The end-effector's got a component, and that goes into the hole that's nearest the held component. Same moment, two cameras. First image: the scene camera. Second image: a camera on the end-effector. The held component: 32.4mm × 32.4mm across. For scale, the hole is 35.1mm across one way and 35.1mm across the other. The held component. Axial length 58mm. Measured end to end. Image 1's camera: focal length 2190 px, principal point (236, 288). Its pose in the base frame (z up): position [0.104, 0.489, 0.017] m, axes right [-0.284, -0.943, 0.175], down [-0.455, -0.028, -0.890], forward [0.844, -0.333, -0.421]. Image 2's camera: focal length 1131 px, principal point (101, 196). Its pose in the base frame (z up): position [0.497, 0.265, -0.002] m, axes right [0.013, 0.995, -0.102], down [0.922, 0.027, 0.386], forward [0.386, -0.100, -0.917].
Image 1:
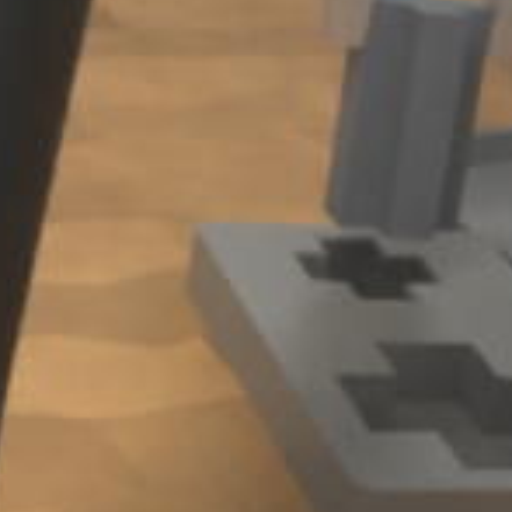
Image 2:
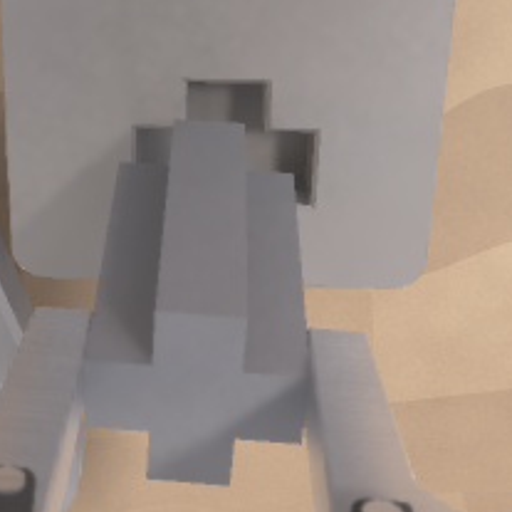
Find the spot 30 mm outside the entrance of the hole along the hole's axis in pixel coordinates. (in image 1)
(390, 162)

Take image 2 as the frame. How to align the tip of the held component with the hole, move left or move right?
Right

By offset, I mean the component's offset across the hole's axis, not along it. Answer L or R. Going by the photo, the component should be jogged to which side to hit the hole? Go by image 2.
R

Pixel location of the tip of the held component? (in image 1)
(389, 221)

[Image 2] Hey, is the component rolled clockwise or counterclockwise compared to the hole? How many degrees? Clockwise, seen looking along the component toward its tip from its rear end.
Clockwise, 2.7°

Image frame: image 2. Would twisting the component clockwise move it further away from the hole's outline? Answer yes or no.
Yes

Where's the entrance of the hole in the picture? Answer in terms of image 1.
(367, 267)

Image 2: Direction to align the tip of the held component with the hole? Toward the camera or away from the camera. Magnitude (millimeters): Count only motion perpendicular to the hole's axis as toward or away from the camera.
Toward, 1 mm

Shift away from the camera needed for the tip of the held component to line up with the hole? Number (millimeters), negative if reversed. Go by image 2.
-1

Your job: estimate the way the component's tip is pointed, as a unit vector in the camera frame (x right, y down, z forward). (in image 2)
[0.10, -0.52, 0.85]

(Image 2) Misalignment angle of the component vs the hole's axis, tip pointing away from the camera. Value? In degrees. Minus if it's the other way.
-8.7

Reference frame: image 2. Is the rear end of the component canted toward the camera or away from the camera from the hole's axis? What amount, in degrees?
Away, 8.7°

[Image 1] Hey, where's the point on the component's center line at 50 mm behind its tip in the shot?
(419, 32)

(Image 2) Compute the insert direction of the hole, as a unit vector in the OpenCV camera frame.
[0.10, -0.39, 0.92]

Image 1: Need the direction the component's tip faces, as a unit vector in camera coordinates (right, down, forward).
[-0.13, 0.95, 0.29]

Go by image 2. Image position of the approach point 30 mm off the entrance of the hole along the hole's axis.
(223, 230)

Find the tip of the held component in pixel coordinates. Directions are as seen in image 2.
(203, 196)

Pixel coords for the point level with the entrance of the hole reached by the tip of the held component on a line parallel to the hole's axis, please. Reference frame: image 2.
(204, 171)

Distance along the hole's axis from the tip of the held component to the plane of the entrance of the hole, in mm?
13 mm

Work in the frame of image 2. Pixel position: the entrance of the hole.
(223, 168)

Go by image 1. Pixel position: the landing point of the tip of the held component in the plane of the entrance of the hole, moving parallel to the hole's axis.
(379, 266)
